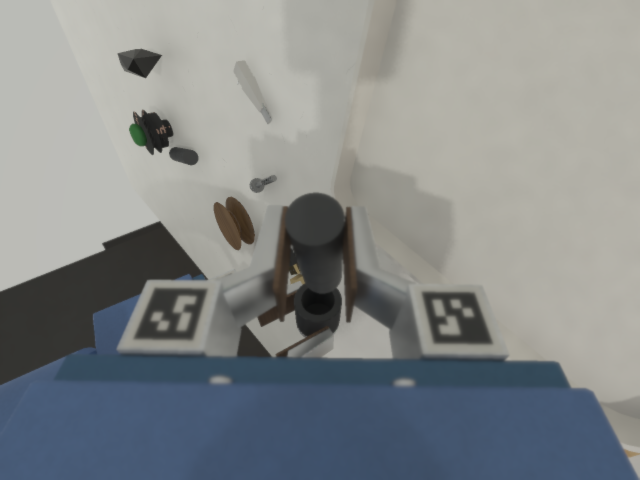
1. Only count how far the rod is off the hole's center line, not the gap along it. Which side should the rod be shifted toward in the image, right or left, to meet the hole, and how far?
Left, 2 mm

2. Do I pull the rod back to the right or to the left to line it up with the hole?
left

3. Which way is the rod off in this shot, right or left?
It's off to the right.

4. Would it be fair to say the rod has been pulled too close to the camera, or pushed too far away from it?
pulled

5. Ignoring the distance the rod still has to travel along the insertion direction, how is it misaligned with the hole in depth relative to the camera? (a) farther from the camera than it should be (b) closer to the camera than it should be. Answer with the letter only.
b

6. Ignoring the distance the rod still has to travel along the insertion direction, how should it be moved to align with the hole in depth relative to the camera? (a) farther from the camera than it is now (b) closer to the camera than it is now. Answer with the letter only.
a

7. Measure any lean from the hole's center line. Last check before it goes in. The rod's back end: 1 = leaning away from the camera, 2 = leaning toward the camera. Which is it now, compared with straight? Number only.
2

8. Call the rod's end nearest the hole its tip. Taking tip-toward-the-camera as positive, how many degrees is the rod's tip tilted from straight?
-17 degrees

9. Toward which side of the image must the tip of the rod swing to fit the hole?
Left

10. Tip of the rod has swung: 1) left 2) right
2
